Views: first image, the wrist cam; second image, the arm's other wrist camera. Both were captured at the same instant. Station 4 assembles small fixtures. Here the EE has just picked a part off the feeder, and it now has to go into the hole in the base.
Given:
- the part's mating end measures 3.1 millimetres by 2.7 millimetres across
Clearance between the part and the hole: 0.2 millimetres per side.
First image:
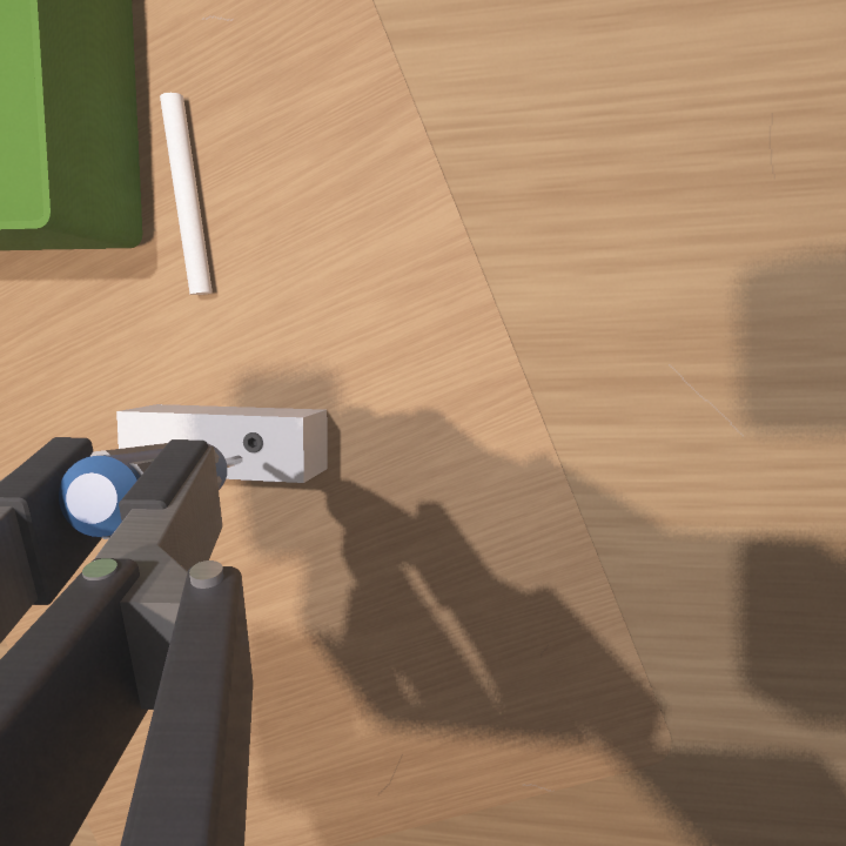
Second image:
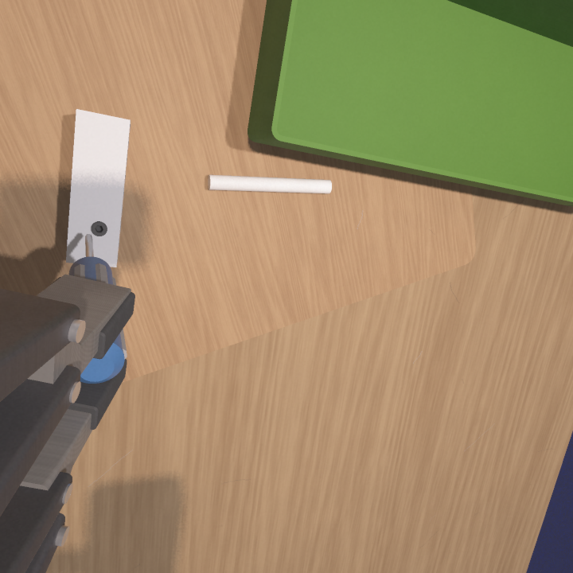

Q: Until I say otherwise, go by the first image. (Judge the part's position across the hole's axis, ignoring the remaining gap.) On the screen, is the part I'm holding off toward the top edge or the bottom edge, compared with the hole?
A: bottom
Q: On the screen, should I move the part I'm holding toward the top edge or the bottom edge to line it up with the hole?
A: top
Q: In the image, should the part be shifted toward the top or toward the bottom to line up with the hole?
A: Toward the top
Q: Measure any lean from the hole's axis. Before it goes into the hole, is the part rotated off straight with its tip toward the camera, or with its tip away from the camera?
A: It's rotated with its tip away from the camera.
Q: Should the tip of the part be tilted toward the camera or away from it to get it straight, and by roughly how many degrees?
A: Toward the camera, 12°
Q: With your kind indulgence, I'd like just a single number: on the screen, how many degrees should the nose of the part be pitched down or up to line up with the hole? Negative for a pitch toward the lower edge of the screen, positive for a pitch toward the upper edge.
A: +2°
